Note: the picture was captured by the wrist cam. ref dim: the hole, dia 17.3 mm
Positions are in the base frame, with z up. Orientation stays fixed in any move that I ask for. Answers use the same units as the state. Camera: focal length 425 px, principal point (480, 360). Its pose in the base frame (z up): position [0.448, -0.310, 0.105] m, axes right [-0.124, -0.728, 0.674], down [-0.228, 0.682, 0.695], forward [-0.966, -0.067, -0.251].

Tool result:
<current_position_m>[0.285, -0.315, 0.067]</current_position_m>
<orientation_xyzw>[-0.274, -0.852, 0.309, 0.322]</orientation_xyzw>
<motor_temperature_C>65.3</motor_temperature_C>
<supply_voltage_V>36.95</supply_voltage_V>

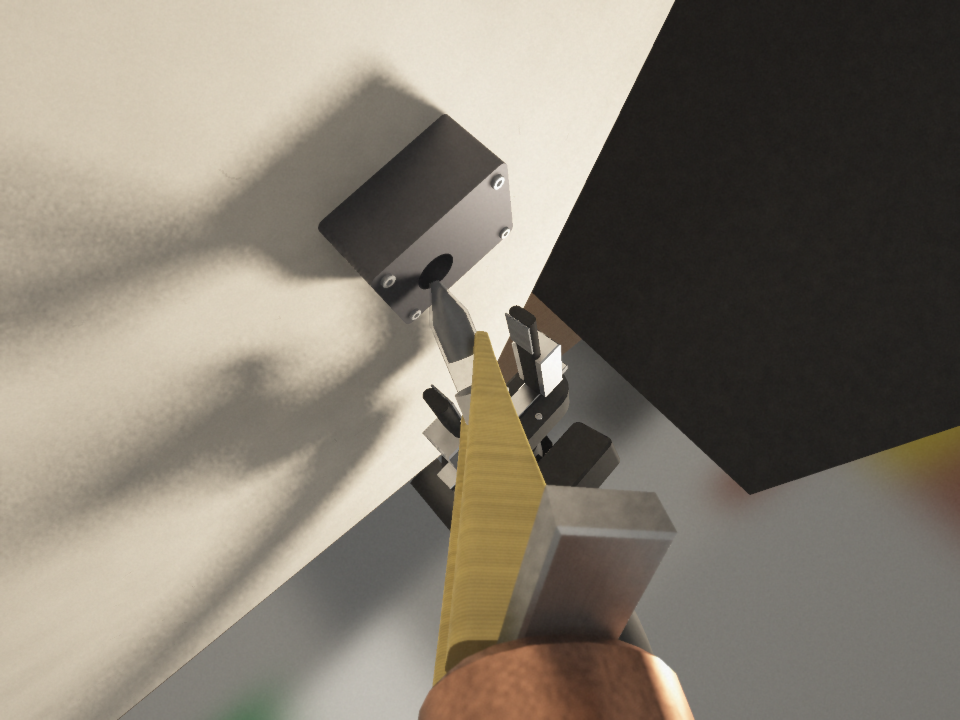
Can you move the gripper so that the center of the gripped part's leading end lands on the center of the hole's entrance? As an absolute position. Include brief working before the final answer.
Now at [0.285, -0.315, 0.067]
Move by [-0.001, -0.003, -0.003]
x: 0.285 - 0.001 = 0.284
y: -0.315 - 0.003 = -0.318
z: 0.067 - 0.003 = 0.064
Final answer: [0.284, -0.318, 0.064]
